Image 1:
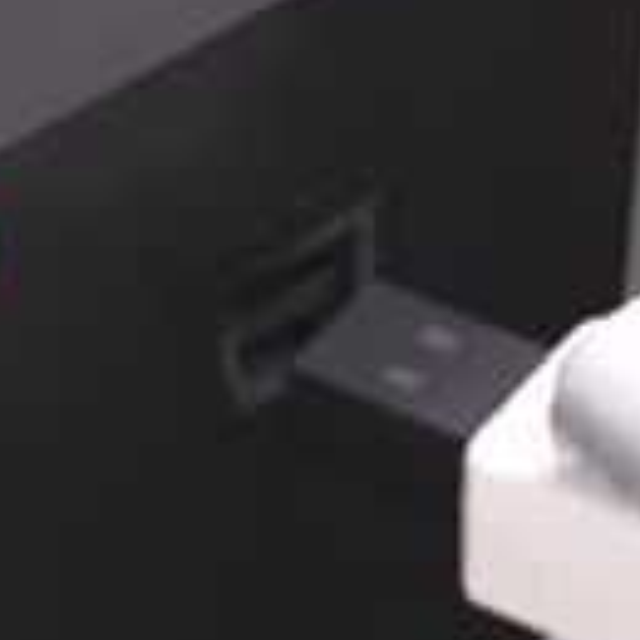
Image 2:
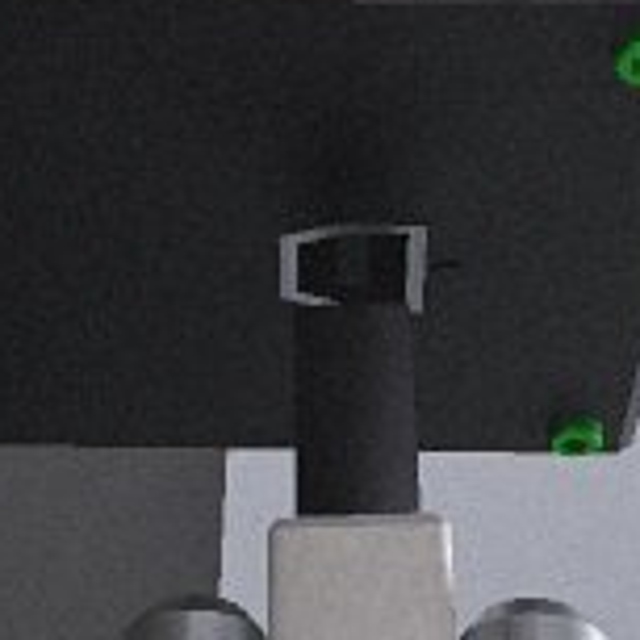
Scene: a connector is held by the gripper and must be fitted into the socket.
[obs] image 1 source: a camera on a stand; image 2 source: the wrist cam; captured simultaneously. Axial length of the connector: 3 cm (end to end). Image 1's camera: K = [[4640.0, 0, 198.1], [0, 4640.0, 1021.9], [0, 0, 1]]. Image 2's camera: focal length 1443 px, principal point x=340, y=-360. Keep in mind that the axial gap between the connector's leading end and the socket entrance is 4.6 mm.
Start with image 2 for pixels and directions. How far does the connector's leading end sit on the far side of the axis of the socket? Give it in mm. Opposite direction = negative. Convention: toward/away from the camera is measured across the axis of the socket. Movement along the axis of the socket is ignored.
-2
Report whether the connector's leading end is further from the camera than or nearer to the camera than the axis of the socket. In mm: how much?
2 mm nearer
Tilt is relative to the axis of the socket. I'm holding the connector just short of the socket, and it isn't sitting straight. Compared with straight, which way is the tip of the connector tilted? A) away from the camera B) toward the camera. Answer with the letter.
B
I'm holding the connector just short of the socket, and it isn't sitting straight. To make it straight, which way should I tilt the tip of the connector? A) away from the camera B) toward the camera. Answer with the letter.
A
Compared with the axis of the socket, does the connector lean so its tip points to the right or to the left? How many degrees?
2.3° left
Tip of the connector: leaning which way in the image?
Left
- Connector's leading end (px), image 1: x=328, y=374
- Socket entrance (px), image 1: x=297, y=313
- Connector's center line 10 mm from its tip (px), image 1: x=492, y=442
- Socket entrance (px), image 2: x=352, y=268
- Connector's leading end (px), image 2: x=351, y=317
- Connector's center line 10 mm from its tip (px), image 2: x=356, y=494
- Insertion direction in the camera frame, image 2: [0.01, -0.58, 0.82]
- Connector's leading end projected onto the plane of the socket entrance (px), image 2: x=351, y=253
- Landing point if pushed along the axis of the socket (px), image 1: x=270, y=329
